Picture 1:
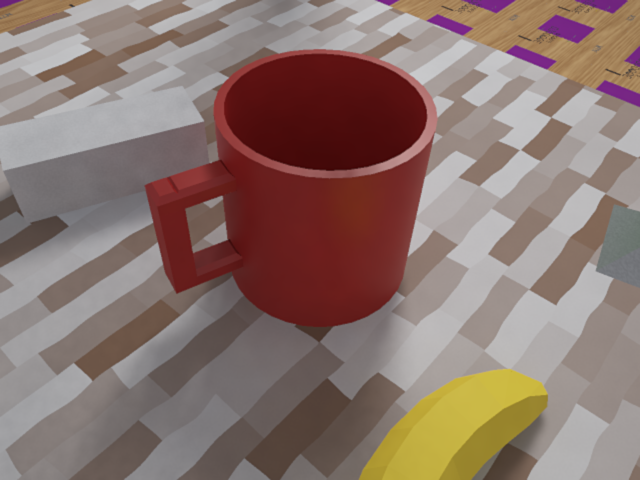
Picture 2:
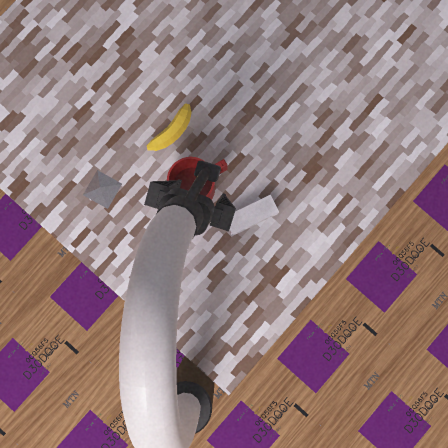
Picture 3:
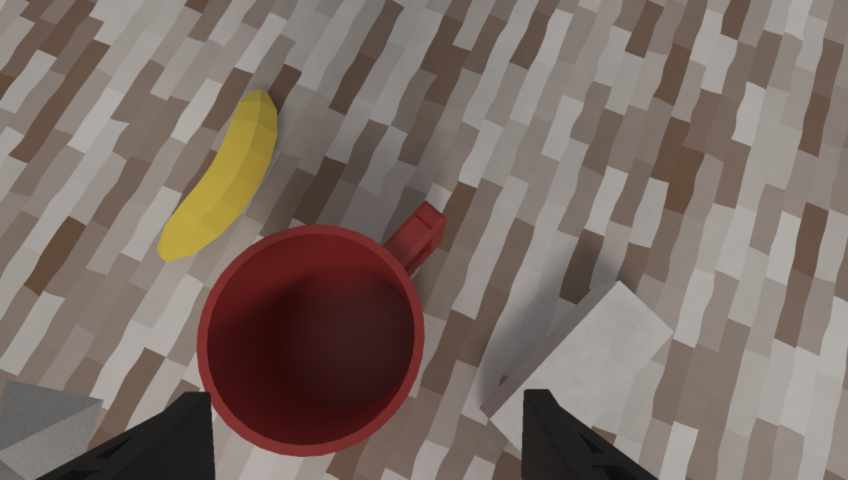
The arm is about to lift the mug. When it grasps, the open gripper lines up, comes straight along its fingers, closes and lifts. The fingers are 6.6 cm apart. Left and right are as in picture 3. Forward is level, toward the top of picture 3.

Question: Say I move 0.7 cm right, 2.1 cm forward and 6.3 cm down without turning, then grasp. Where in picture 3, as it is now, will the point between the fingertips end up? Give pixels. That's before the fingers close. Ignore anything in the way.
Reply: (408, 336)

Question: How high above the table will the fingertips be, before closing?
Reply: 7.0 cm

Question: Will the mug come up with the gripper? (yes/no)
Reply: yes

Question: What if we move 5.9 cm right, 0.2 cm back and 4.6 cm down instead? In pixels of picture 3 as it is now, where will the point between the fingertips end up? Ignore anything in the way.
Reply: (566, 410)
